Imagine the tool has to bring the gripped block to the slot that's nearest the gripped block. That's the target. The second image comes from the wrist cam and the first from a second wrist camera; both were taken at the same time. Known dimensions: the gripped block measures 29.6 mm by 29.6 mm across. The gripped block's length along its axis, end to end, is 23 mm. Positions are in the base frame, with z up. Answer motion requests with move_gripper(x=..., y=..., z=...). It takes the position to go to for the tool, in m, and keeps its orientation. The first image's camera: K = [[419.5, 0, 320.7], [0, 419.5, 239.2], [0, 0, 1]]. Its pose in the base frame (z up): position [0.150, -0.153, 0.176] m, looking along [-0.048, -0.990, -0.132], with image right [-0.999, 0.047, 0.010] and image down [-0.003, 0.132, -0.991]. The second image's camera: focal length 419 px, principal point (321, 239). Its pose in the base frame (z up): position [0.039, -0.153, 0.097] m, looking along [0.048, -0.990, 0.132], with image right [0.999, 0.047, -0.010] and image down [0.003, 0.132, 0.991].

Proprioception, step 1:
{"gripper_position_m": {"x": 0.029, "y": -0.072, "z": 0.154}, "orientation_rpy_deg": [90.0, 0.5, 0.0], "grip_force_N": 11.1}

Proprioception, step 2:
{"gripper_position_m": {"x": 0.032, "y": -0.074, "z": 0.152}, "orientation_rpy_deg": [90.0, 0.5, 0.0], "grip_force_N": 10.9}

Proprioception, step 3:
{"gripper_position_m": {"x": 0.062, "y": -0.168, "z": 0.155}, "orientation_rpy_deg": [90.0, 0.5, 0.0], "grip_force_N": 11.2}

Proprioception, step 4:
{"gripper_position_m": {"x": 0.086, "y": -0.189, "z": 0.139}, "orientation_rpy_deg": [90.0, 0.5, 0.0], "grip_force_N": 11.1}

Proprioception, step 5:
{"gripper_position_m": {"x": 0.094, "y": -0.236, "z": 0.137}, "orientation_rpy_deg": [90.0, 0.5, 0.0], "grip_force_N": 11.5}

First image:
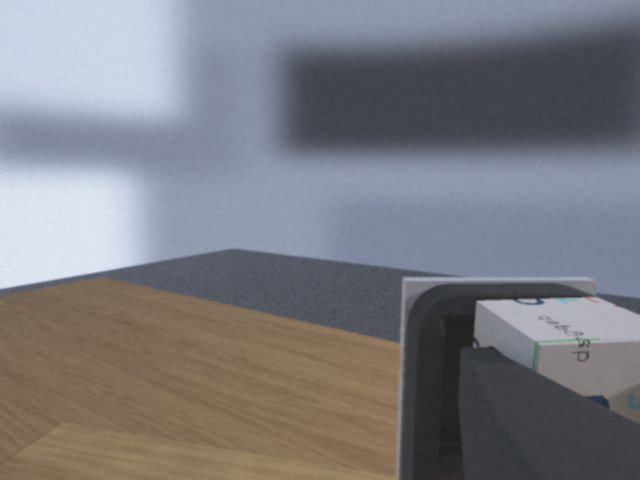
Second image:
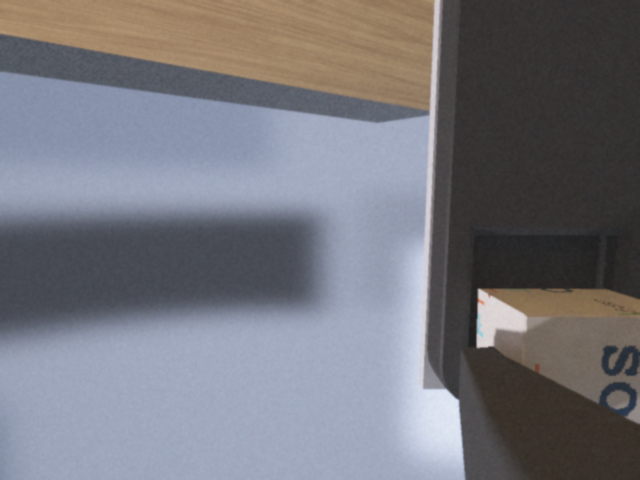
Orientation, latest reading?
[90.0, 0.5, 0.0]
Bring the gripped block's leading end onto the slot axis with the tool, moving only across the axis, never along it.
move_gripper(x=0.096, y=-0.236, z=0.128)
